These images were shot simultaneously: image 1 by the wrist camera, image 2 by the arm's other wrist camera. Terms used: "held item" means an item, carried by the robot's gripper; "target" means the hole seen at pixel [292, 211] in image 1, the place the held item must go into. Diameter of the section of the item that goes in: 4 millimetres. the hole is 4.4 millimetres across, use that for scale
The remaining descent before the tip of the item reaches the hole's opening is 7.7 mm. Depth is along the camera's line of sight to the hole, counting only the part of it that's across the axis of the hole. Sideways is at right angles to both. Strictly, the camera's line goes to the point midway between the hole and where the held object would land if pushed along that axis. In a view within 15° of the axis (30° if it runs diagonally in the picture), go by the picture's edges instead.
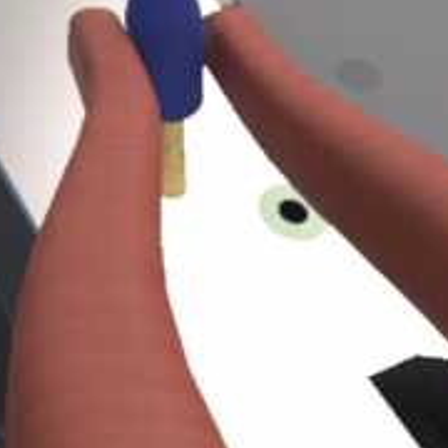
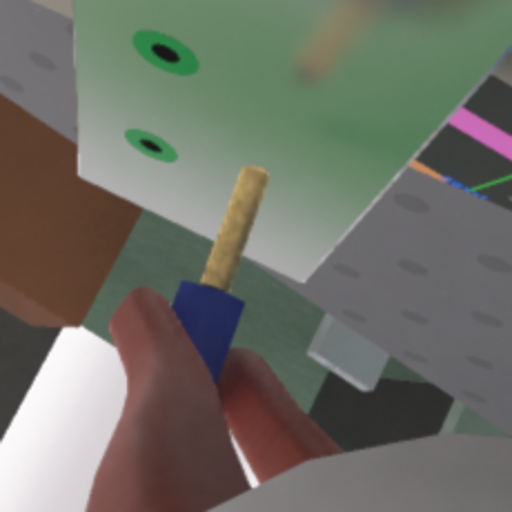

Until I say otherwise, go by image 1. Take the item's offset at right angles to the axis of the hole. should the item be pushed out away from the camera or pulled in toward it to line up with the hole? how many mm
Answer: pushed out away from the camera, 10.1 mm

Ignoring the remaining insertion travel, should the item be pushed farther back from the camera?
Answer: Yes.

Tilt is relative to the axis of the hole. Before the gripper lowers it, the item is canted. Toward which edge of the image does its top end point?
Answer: Left

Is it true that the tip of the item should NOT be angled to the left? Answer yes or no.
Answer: no

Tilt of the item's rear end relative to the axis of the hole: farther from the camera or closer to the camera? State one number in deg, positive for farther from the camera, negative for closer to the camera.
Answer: 0

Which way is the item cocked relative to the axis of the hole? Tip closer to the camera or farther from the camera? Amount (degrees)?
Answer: 0°

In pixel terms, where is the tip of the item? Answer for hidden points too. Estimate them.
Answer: (172, 191)

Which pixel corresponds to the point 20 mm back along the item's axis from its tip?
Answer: (166, 85)

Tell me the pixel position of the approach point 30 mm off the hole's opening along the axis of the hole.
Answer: (348, 69)

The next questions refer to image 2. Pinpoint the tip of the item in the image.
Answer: (257, 169)

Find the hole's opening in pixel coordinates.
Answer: (165, 53)

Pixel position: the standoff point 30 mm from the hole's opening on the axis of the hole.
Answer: (62, 239)

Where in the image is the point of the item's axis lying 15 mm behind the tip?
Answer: (220, 271)

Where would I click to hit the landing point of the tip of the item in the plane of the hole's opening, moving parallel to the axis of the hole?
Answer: (281, 122)

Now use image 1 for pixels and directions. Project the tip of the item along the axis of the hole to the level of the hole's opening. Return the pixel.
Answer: (164, 224)

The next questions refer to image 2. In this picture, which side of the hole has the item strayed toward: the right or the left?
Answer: It has strayed toward the right.

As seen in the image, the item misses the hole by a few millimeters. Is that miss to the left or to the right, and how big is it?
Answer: To the right, 18.5 mm

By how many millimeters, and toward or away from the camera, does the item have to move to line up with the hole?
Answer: 3.5 mm toward the camera.

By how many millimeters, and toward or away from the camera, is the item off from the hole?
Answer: 3.5 mm away from the camera.
